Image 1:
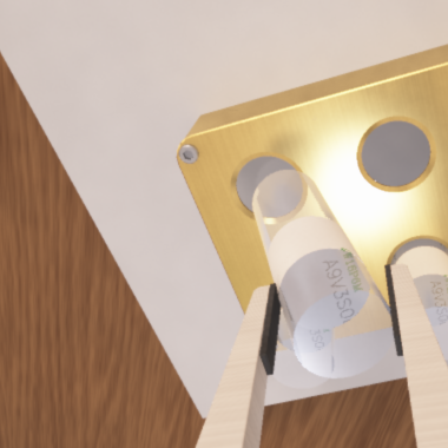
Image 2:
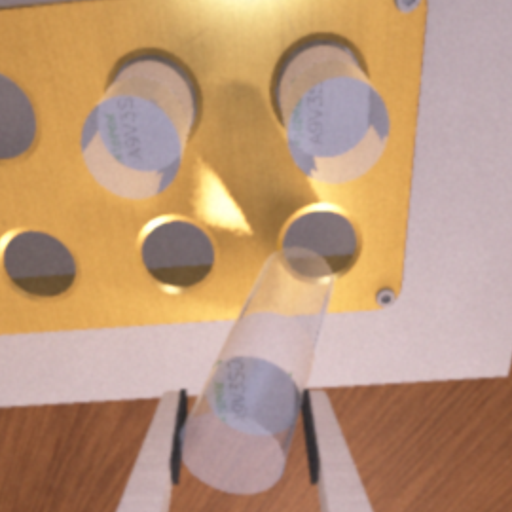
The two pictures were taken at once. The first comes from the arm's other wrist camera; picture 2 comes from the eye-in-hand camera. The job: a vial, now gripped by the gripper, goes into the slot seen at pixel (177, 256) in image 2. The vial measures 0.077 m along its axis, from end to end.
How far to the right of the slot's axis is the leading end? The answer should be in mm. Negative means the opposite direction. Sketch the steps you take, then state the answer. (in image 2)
Leading end at (297,280), slot at (177,256)
Gap along the axis ≈ 19.0 mm
Pushed straight in, it lands at (293,252)
Its miss has a component of 115.3 px to the right
Scale that way ≈ 3.12 px/mm
Offset = 115.3 / 3.12 = 37.0 mm
Answer: 37.0
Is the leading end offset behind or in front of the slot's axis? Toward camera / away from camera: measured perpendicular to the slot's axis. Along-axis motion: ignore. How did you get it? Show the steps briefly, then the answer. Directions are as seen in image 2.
Image 2: leading end at (297,280), slot at (177,256)
Image 1: leading end at (286,201), slot at (396,155)
Let g be the gap along the axis, d the offset away from image 2's camera, and s the offset to the right in image 2
s ≈ 37.0 mm
In image 2 it looks -0.8 mm out along the axis: 0.44 g + 0.88 d - 0.19 s = -0.8
In image 1 it looks 5.2 mm out along the axis: 0.36 g - 0.93 d - 0.11 s = 5.2
Solving: g = 19.2 mm, d = -2.5 mm
Answer: in front
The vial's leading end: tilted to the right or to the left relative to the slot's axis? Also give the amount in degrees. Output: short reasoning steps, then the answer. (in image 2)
Leading end at (297,280)
50 mm back along its center line: (259,378)
If it were straight, that would be at (311,382)
The difference has a component of 51.6 px to the left
At about 4.3 px/mm, that's 51.6 / 4.3 = 12.0 mm
Its back end leans asin(12.0 / 50) = 14° that way, so its leading end points to the right
Answer: right, 14°
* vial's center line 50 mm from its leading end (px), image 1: (318,275)
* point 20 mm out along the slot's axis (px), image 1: (401,178)
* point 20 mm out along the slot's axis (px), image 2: (171,286)
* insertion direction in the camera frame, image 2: [0.00, -0.62, 0.78]
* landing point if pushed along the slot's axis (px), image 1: (290,179)
